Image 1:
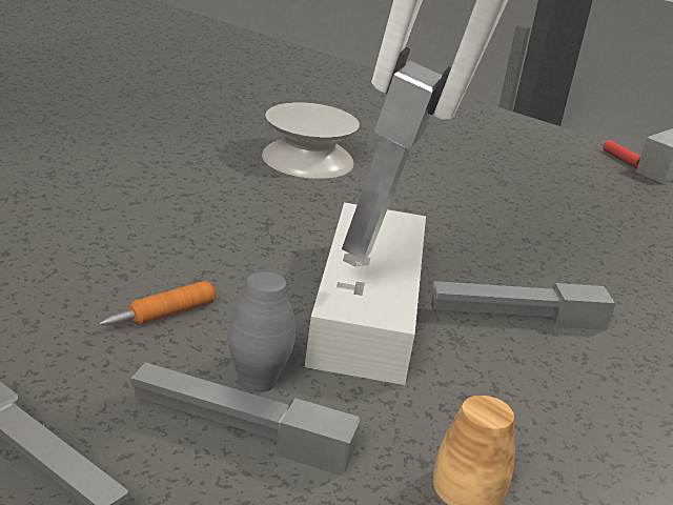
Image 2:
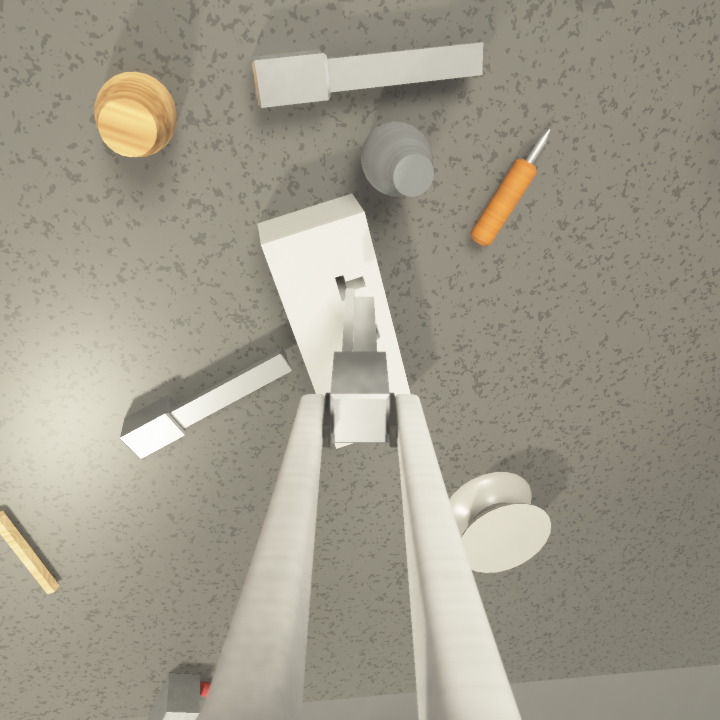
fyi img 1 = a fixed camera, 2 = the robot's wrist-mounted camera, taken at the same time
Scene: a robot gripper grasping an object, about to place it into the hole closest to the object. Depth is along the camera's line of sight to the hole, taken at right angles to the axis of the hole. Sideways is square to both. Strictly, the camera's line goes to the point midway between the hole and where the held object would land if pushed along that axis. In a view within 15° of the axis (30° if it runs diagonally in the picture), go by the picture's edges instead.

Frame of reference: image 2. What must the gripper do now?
Tilt the object's rear end 9° right and 9° farther from the camera, pivoting on its tip. Twist it 15° counterclockwise, as seen from its rear end. Move the object 0.9 mm farther from the camera. Then guide it straight in.
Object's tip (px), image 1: [354, 253]
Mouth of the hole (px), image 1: [350, 286]
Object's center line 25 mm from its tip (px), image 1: [371, 207]
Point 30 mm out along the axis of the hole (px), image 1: [359, 226]
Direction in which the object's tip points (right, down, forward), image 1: [-0.27, 0.76, 0.59]
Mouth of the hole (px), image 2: [351, 285]
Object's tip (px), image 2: [359, 301]
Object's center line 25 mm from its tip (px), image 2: [359, 326]
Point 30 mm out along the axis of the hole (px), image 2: [366, 317]
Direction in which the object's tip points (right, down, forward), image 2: [0.00, -0.45, 0.89]
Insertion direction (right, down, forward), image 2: [-0.20, -0.52, 0.83]
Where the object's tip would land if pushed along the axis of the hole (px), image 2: [351, 283]
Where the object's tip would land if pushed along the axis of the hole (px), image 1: [349, 287]
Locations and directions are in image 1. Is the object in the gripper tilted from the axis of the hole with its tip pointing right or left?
Left
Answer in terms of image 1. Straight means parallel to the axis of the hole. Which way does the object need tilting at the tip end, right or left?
Right
